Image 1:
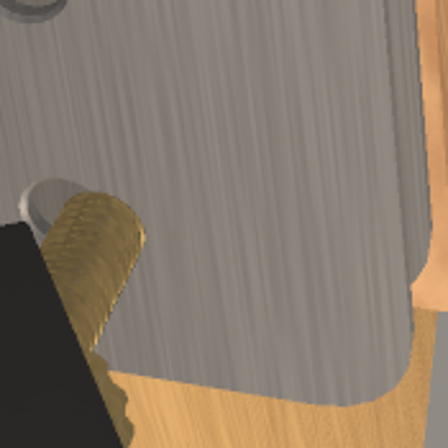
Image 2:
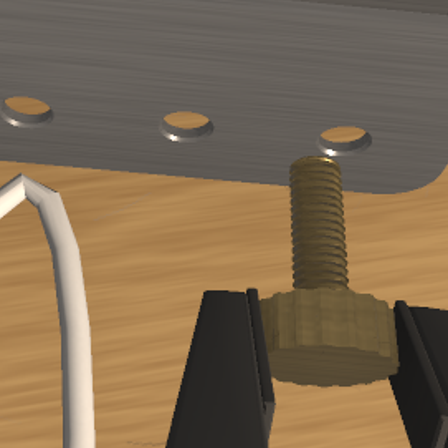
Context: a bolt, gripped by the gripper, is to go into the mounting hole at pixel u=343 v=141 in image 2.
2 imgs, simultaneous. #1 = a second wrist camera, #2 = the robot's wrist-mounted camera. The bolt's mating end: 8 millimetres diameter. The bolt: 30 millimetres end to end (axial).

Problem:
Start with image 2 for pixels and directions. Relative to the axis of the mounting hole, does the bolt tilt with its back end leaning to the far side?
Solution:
Yes
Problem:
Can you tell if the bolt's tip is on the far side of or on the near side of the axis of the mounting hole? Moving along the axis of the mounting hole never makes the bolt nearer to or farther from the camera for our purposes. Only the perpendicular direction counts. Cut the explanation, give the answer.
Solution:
Near side
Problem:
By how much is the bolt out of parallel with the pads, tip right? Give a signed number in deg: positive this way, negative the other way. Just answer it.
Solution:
+0.6
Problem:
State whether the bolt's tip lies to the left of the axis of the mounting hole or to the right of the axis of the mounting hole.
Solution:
Left
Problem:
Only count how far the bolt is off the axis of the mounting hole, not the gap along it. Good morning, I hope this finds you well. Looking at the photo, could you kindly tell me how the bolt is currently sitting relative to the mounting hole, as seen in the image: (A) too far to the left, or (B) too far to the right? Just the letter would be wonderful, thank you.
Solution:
A
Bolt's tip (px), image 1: (103, 225)
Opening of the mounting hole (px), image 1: (64, 216)
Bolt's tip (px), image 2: (314, 167)
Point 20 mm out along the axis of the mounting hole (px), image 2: (354, 252)
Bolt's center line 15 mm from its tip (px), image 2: (319, 260)
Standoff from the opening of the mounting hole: 10.3 mm
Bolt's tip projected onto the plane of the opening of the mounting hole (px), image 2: (310, 111)
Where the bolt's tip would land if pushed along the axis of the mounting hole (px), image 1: (133, 160)
